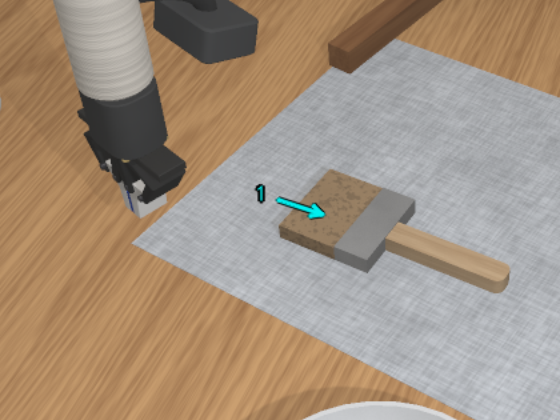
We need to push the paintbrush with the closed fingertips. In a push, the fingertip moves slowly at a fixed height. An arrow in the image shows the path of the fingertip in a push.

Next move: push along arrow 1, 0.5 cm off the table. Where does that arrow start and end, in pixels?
From [278, 200] to [322, 214]

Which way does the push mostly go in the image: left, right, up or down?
right

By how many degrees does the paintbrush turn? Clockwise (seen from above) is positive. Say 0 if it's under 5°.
0
